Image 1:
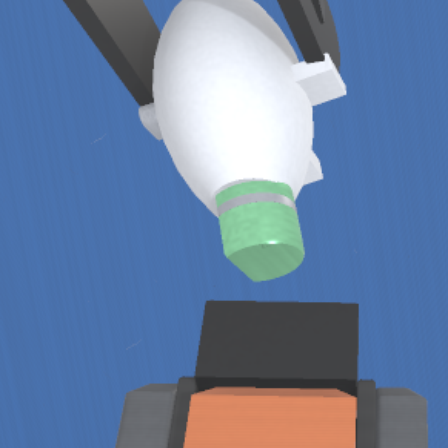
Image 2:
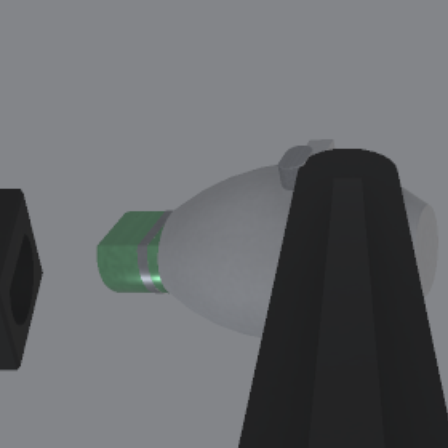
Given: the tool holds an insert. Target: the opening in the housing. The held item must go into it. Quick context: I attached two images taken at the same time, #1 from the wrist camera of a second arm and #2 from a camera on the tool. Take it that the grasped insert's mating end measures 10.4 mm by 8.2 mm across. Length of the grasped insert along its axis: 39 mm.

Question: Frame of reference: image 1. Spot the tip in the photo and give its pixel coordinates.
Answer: [262, 263]
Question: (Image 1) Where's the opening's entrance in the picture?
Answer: [287, 340]
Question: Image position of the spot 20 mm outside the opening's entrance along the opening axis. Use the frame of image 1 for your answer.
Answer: [298, 203]
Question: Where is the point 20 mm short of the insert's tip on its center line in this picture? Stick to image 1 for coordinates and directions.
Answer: [238, 126]
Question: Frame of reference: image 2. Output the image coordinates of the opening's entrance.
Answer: [22, 279]
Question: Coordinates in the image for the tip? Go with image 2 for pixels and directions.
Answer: [116, 249]
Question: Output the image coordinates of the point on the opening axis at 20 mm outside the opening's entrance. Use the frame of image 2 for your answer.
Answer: [185, 279]
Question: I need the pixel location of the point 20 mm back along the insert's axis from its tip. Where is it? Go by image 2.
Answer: [269, 249]
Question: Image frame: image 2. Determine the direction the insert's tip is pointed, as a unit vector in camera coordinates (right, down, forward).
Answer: [-0.96, 0.03, 0.27]
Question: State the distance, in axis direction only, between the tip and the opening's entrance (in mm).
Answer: 12 mm
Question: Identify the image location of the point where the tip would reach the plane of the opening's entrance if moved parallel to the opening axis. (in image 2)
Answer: [19, 249]
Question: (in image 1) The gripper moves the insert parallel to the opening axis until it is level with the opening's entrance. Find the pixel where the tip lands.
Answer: [253, 346]
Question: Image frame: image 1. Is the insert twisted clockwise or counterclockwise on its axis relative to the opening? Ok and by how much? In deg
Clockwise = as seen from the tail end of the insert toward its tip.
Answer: clockwise, 17.9 degrees
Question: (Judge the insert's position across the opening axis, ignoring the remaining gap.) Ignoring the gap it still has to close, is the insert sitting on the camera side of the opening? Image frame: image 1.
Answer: No
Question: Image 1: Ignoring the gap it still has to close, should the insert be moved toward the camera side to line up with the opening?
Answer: Yes
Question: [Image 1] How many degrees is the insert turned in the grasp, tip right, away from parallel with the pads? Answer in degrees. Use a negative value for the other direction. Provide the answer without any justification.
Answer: 8.9
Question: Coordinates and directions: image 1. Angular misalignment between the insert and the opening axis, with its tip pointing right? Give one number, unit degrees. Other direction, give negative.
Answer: 14.0
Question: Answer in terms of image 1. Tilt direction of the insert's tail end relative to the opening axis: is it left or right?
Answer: left
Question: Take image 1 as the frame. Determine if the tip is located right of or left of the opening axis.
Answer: left
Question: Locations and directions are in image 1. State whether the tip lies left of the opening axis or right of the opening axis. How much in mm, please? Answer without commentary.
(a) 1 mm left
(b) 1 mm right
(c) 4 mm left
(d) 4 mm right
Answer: c
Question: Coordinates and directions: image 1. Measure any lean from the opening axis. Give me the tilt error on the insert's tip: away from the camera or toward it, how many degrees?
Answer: Away from the camera, 9.9°
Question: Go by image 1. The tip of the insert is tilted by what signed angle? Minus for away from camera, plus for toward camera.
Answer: -9.9°
